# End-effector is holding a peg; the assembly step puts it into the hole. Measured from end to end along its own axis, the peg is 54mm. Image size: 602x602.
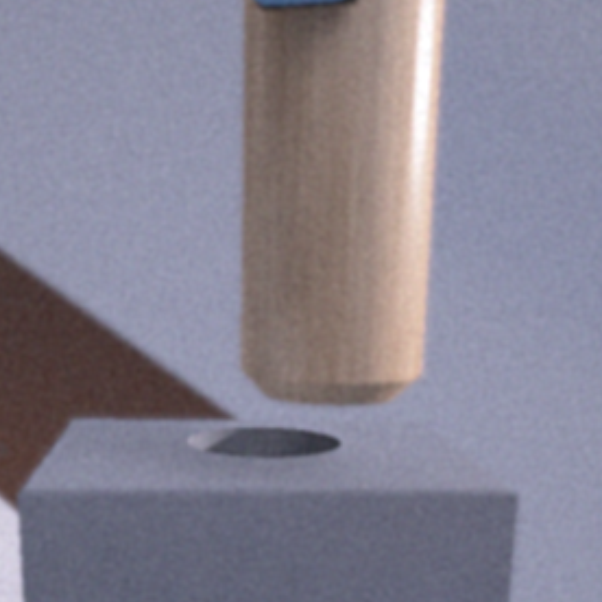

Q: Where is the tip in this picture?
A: [329, 395]

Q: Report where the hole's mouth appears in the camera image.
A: [264, 441]

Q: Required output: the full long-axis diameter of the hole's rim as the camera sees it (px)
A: 153

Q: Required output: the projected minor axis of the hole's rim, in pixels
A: 30

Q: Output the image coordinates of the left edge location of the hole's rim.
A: [188, 439]

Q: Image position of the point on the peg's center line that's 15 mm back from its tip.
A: [335, 201]

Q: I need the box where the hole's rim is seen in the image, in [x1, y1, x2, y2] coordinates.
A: [188, 427, 341, 457]

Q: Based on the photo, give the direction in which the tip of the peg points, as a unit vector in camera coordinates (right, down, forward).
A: [-0.02, 0.97, 0.26]

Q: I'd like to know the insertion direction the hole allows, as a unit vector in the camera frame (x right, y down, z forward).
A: [-0.02, 0.97, 0.26]

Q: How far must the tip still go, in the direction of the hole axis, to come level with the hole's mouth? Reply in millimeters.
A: 6.8 mm

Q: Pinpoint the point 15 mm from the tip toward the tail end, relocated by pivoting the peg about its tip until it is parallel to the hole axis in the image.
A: [335, 201]

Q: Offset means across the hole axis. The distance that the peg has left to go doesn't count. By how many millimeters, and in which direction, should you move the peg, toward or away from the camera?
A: 14.6 mm away from the camera

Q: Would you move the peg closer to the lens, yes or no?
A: No
